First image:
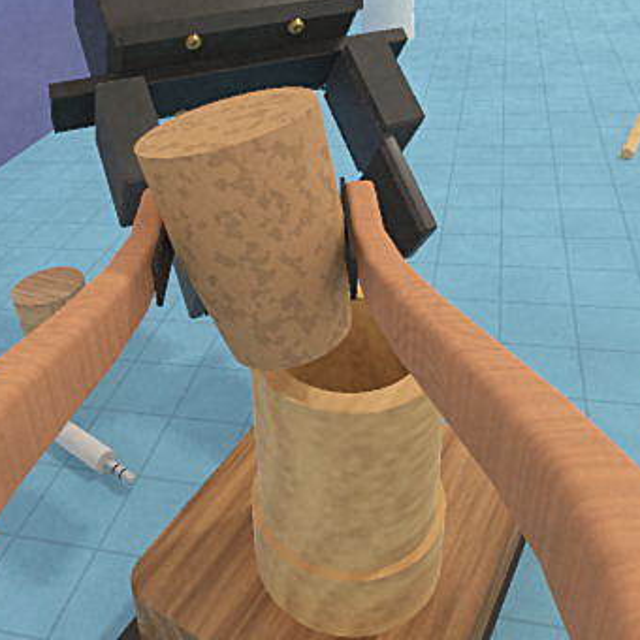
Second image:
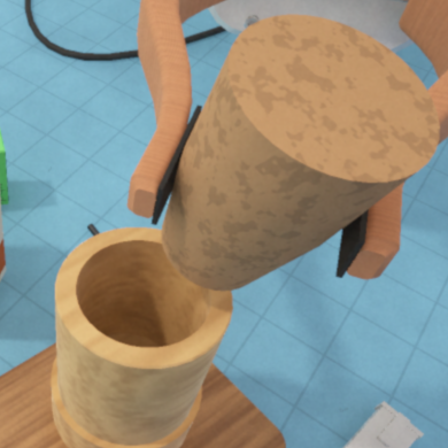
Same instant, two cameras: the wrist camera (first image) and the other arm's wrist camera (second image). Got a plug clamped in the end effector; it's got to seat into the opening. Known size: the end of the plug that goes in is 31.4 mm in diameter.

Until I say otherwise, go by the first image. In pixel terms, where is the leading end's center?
(290, 331)

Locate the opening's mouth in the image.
(347, 340)

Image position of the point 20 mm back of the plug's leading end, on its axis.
(262, 240)

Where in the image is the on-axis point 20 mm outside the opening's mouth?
(347, 260)

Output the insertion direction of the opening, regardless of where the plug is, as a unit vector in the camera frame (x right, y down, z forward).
[0.04, 0.90, 0.43]

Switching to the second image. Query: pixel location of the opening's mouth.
(143, 289)

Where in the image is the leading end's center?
(212, 242)

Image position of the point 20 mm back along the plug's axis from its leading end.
(256, 188)

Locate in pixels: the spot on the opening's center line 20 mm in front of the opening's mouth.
(154, 230)

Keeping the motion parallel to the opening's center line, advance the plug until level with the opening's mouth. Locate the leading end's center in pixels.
(202, 273)

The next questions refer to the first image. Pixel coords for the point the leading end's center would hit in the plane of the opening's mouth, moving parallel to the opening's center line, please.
(292, 375)

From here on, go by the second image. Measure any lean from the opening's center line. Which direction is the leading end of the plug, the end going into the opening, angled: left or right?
left

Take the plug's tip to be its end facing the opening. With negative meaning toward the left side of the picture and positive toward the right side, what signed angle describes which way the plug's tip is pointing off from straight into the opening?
-12°

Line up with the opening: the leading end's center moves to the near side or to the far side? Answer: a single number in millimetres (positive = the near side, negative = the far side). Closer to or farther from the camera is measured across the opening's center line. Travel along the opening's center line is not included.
9.3

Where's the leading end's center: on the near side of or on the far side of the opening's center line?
far side

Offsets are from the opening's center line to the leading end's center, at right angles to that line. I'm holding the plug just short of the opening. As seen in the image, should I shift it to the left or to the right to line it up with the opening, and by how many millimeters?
To the left, 12.4 mm

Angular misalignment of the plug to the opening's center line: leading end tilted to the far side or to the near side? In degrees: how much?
8° to the far side

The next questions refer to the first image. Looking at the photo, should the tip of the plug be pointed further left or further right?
It should be pointed further left.

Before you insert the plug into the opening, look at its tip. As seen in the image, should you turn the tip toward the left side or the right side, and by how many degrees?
The left side, 13 degrees
